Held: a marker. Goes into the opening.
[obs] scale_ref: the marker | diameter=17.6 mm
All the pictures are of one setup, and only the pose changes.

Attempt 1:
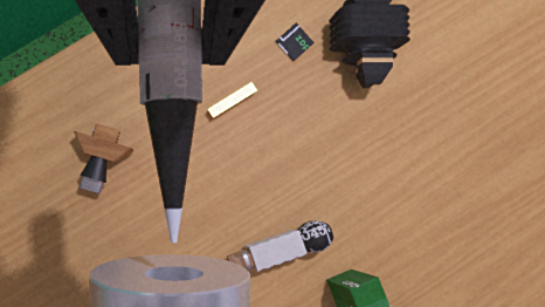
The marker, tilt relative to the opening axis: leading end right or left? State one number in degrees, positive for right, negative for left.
+1
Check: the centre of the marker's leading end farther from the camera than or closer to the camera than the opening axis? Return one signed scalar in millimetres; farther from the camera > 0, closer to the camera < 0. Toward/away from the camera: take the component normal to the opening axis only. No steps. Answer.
-5.0

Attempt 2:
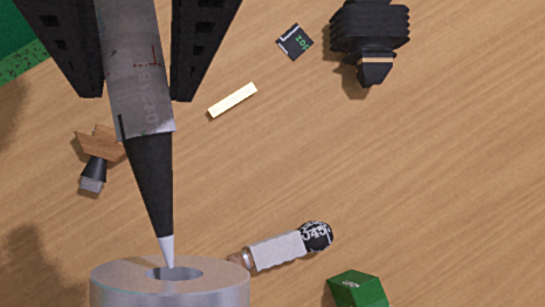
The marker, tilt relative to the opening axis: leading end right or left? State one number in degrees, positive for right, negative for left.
+10
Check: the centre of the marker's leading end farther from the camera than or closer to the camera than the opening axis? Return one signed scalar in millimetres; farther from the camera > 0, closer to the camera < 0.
-1.3

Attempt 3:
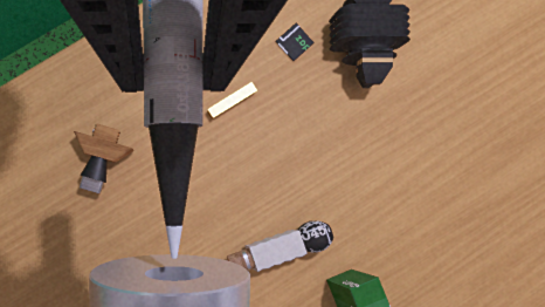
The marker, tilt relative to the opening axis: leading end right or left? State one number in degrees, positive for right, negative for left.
0
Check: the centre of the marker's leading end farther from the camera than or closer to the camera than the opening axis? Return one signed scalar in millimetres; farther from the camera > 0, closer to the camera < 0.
0.0

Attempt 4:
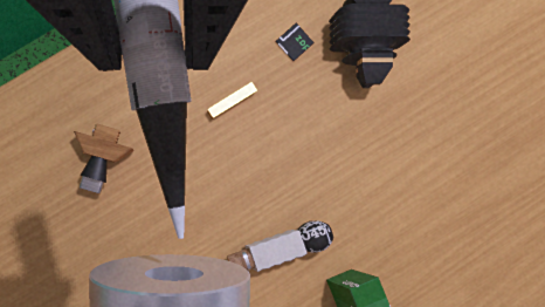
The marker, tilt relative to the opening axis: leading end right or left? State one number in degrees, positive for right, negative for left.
+8
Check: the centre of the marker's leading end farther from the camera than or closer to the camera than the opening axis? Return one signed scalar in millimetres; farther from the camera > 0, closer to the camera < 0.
+0.9

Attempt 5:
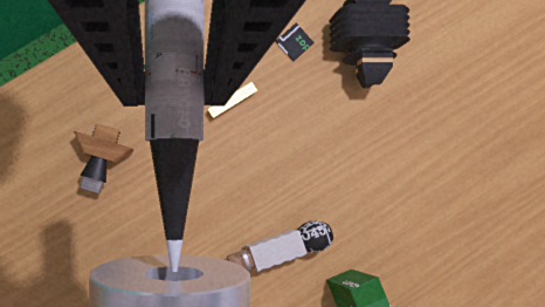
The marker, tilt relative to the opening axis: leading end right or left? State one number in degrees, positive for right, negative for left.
0
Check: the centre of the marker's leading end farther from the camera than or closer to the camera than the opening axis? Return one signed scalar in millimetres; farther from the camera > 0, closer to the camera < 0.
0.0
